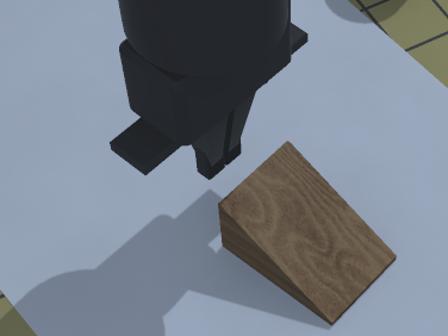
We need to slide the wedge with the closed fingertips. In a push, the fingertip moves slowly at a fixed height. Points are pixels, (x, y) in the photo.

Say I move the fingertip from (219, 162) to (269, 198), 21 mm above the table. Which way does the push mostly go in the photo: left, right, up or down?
right

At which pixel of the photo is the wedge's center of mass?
(293, 227)

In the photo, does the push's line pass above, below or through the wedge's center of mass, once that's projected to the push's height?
Through it

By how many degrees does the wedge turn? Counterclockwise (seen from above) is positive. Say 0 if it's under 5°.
0
